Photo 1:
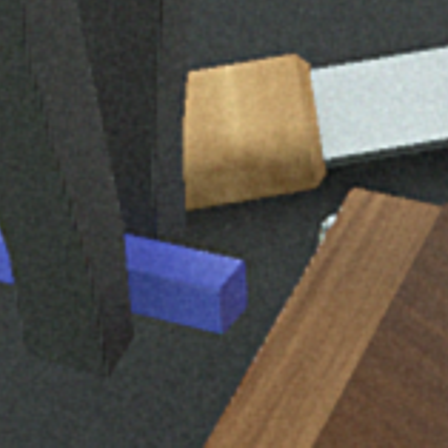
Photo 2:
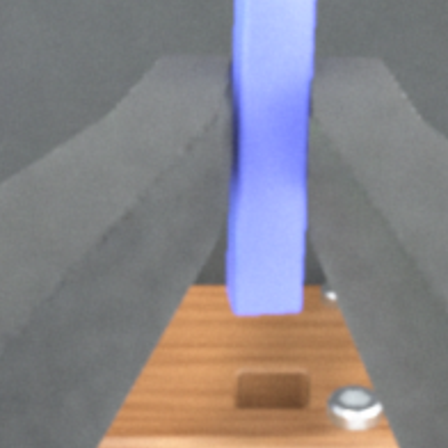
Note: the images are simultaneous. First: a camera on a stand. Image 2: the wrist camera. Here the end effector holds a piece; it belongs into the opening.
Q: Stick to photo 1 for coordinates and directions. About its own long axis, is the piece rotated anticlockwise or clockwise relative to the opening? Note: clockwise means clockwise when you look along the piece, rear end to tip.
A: anticlockwise

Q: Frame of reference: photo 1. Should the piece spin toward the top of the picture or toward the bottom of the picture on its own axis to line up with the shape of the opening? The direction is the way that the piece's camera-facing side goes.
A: down

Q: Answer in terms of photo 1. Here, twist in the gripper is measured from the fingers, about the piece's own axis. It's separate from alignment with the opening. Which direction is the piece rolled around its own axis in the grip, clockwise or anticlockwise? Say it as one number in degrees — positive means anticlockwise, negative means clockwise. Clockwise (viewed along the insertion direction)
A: 11

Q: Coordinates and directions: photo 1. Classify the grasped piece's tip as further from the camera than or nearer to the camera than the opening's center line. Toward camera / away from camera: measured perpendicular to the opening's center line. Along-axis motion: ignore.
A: nearer

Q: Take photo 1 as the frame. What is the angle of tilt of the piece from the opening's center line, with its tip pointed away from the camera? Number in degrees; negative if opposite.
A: -2

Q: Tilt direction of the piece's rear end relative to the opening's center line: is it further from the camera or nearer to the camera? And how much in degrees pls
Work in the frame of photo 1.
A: further, 2°

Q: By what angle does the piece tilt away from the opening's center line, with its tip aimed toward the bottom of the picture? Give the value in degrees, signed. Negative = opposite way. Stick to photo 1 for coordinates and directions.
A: 1
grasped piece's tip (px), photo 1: (233, 297)
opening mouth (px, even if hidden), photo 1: (316, 317)
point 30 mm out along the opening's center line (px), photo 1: (130, 275)
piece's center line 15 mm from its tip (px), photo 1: (142, 276)
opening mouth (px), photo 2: (271, 387)
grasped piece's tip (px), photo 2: (263, 298)
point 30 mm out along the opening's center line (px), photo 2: (271, 158)
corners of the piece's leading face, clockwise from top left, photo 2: (226, 286), (289, 284), (302, 311), (233, 314)
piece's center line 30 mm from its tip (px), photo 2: (272, 55)
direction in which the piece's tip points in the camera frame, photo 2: [-0.04, 0.99, 0.16]
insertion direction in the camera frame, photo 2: [-0.01, 0.98, 0.19]
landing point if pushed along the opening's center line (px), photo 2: (263, 393)
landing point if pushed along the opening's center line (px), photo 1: (312, 315)
